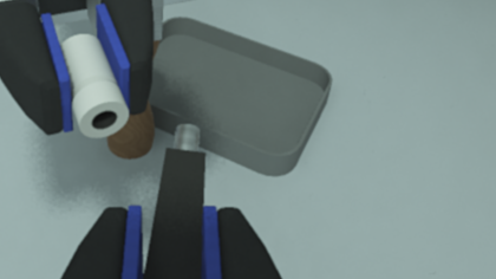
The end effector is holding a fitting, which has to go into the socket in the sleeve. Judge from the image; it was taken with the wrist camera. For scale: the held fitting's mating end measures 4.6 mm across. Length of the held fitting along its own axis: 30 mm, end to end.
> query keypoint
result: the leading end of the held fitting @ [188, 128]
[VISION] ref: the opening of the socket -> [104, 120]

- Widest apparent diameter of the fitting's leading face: 24 px
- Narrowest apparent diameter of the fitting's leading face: 10 px
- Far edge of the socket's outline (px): [108, 127]
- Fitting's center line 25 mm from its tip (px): [172, 271]
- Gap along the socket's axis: 15 mm
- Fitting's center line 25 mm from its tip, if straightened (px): [247, 246]
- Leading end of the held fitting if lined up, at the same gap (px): [126, 178]

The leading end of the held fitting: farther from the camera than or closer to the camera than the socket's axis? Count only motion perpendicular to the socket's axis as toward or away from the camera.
Closer

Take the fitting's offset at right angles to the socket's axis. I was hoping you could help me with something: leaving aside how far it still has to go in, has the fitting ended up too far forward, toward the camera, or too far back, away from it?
forward

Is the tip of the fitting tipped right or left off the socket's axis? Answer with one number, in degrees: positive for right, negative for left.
30

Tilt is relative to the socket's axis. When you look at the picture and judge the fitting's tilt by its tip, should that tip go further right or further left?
The tip should go further left.

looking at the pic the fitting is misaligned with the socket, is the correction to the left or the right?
to the left

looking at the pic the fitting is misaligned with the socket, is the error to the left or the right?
to the right

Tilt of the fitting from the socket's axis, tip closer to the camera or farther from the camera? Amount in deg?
Closer, 9 degrees

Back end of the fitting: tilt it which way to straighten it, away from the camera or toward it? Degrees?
Toward the camera, 9°
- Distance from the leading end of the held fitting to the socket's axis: 16 mm
